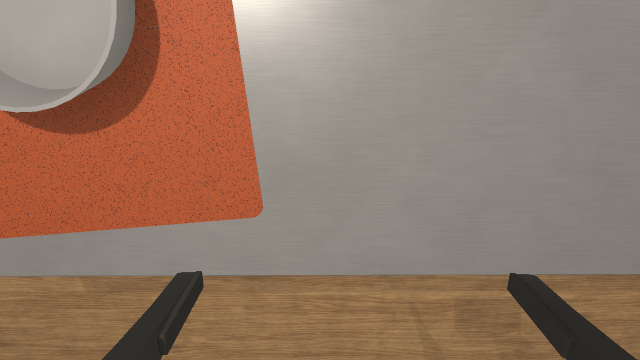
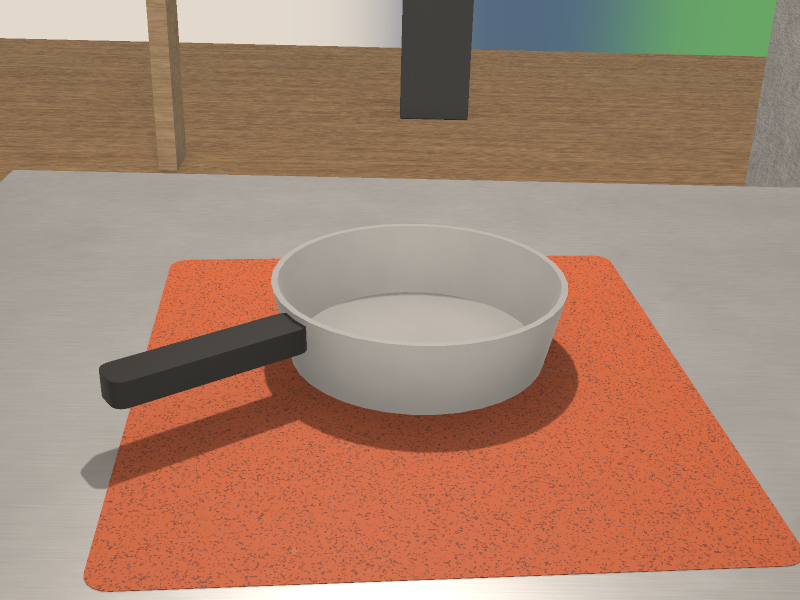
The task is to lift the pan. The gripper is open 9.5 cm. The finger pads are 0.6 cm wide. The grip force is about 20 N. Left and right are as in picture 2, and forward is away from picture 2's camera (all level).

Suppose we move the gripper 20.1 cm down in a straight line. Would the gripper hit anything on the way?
No.
